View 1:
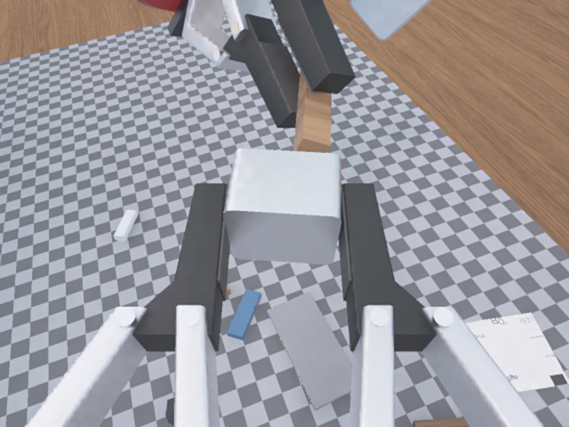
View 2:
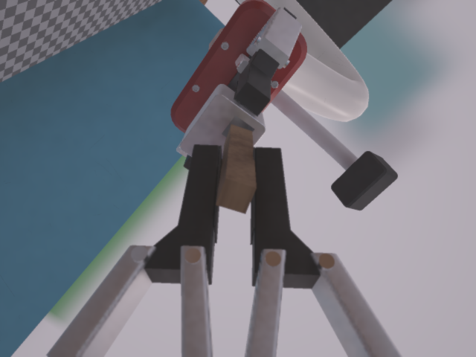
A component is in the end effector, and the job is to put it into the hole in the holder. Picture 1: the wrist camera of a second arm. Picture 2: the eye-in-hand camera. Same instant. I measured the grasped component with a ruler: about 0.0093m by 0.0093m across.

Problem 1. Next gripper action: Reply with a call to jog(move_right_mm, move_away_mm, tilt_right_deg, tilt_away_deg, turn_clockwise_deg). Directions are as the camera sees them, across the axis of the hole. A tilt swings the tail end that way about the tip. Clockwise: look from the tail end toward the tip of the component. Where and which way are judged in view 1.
jog(-0.3, -0.1, 0, 0, 18)
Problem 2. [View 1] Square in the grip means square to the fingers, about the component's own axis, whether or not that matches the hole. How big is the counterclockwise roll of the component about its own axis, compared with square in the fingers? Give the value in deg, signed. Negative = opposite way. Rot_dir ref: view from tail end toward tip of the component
-17
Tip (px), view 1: (311, 151)
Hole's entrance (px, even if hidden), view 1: (309, 173)
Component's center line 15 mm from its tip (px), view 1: (313, 118)
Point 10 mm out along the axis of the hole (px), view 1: (310, 149)
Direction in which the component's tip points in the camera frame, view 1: [-0.07, 0.82, -0.56]
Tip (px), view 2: (238, 137)
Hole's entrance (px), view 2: (238, 131)
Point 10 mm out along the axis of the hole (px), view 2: (237, 139)
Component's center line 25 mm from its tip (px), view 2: (237, 160)
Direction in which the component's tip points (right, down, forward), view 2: [0.01, -0.43, 0.90]
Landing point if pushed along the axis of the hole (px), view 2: (238, 130)
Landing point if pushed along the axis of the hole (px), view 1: (310, 173)
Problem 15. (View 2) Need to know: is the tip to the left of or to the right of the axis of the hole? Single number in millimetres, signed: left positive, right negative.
-0.1
